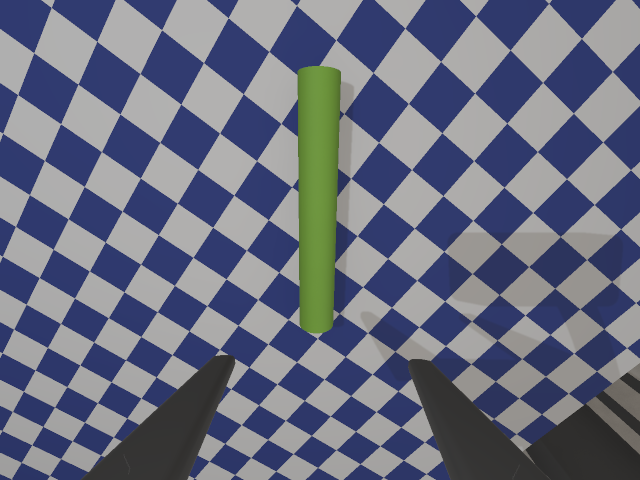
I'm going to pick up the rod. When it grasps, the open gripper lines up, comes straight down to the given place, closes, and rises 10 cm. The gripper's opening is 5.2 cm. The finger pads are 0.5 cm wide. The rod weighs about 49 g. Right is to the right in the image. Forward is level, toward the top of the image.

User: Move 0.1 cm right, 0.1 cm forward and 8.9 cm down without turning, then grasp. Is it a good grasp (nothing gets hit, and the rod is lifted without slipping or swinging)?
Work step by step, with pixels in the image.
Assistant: Open fingertips: (281, 256) and (367, 257)
Their height above the table: 1.1 cm
Way in: clear.
The fingers overlap it by 1.1 cm from their tips.
Width at the pads: 2.1 cm
Once gripped, the pads press on it head-on.
Weight: about 49 g
Center of mass: (317, 214), 2.7 cm horizontally from the middle of where it's gripped
The pads can hold that.
Answer: Yes.

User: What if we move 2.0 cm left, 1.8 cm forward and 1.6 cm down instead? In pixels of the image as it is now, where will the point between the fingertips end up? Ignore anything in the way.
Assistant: (263, 285)

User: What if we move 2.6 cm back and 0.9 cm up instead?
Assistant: (320, 458)

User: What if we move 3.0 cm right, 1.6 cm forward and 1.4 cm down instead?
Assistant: (413, 292)

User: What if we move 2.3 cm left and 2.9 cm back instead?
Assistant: (251, 433)

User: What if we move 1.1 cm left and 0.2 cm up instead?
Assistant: (283, 366)
